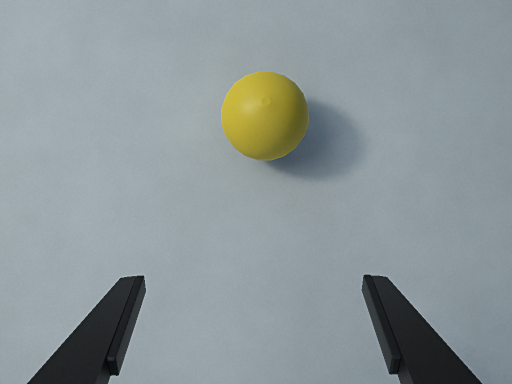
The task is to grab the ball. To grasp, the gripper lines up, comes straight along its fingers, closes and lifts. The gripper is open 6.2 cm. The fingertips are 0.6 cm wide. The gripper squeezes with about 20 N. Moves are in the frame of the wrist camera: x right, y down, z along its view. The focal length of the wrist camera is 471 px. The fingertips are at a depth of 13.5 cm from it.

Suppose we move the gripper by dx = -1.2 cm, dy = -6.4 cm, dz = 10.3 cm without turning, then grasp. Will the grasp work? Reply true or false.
false

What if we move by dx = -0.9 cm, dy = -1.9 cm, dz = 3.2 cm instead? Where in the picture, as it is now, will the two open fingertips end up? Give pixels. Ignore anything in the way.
[142, 212] and [317, 211]

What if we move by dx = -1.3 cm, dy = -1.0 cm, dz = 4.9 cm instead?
[141, 233] and [300, 233]

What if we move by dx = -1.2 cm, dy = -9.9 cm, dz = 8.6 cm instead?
[163, 34] and [296, 34]

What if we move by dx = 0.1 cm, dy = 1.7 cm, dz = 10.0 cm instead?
[193, 279] and [318, 278]
